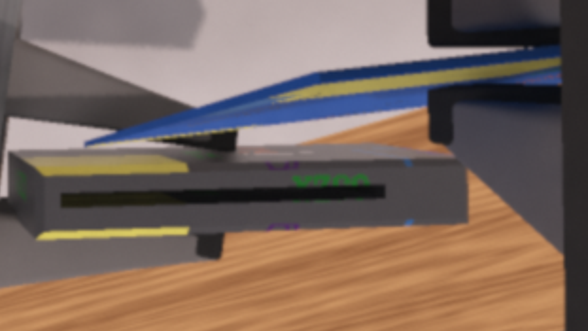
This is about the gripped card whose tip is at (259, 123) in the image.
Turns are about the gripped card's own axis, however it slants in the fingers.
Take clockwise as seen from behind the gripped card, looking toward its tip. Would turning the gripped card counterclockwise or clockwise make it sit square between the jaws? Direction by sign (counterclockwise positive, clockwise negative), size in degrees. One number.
-5.7
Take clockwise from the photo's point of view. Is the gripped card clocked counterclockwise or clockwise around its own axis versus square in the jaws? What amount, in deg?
counterclockwise, 5.7°
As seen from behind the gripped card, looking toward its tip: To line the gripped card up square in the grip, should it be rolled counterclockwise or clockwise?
clockwise
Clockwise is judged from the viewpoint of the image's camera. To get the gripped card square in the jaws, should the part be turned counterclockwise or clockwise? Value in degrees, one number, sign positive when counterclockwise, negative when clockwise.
-5.7
